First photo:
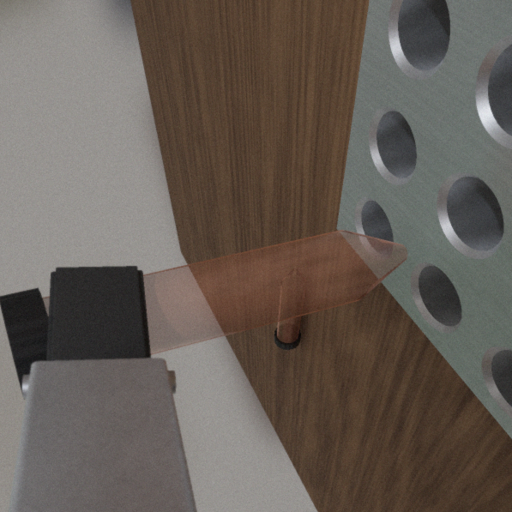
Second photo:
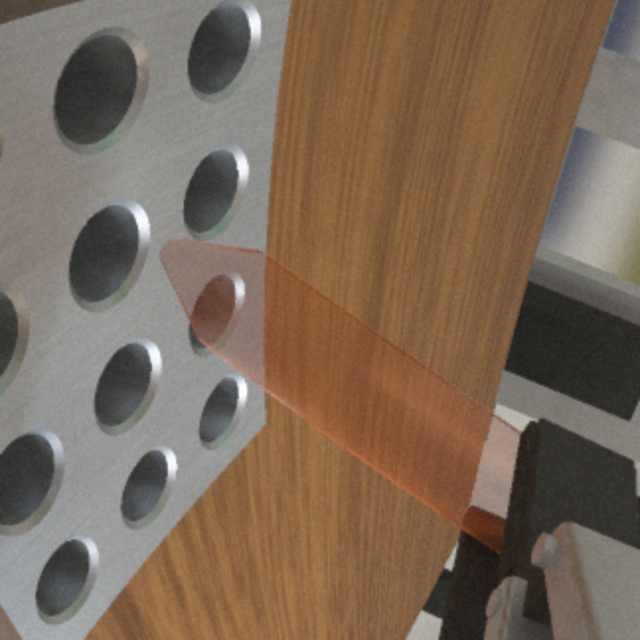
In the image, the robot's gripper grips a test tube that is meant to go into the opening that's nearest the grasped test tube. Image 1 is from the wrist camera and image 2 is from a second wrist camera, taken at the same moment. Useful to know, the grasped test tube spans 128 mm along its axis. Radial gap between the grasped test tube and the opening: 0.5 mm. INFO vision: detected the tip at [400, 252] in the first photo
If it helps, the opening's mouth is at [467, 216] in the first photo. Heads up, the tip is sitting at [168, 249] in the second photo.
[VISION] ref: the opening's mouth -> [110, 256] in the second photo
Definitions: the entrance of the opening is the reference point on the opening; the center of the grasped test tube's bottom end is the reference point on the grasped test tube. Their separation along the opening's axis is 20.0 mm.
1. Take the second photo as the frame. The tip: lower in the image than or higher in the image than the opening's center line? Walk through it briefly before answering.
Tip at [168, 249], opening at [110, 256]
Gap along the axis ≈ 20.0 mm
Pushed straight in, it lands at [111, 226]
Its miss has a component of 27.5 px up in the image
Scale that way ≈ 4.29 px/mm
Offset = 27.5 / 4.29 = 6.4 mm
Final answer: higher
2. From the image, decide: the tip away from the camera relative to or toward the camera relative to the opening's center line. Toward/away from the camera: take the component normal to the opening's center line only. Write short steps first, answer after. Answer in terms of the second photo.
The second photo: tip at [168, 249], opening at [110, 256]
The first photo: tip at [400, 252], opening at [467, 216]
Let g be the gap along the axis, d the offset away from the second photo's camera, and s the offset downward in the second photo
s ≈ -6.4 mm
In the second photo it looks 12.0 mm out along the axis: 0.74 g + 0.67 d + 0.02 s = 12.0
In the first photo it looks 3.5 mm across the axis (down is positive): -1.0 d + 0.07 s = 3.5
Solving: g = 20.0 mm, d = -3.9 mm
Final answer: toward
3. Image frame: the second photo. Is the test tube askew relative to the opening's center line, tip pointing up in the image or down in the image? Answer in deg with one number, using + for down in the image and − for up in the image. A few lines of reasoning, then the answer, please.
Tip at [168, 249]
50 mm back along its center line: [334, 371]
If it were straight, that would be at [350, 322]
The difference has a component of 51.6 px down in the image
At about 4.98 px/mm, that's 51.6 / 4.98 = 10.4 mm
Its tail end leans asin(10.4 / 50) = 12° that way, so its tip points up in the image
Final answer: -12
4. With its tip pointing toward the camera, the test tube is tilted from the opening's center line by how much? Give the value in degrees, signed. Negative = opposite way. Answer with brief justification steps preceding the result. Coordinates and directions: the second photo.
If it were straight, the test tube would be seen about 52° from end-on
It's seen about 59° from end-on
Its tail end leans 59 - 52 = 7° away from the camera, so its tip points toward the camera
Final answer: 7
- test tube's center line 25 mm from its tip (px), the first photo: [334, 269]
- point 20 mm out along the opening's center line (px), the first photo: [407, 238]
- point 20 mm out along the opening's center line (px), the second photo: [166, 279]
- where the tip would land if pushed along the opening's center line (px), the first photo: [458, 231]
